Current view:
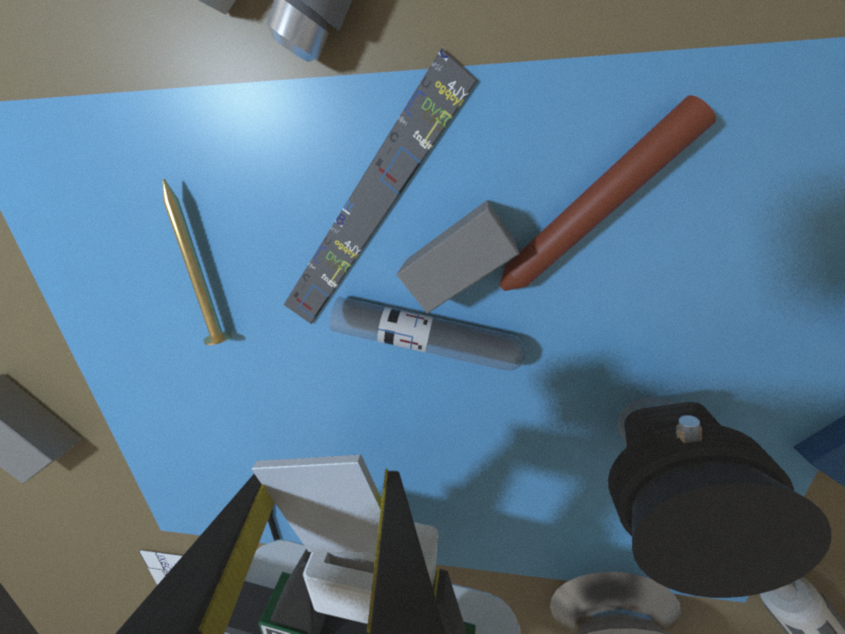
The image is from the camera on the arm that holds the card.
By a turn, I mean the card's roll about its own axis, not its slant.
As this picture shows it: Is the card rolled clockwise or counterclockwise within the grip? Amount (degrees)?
6.6° clockwise

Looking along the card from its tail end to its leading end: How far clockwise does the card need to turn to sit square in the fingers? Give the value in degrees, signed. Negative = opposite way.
-6.6

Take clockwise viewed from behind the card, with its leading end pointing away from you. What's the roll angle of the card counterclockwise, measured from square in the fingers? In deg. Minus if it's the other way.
-6.6

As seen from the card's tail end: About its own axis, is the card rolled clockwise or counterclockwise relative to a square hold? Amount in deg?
6.6° clockwise
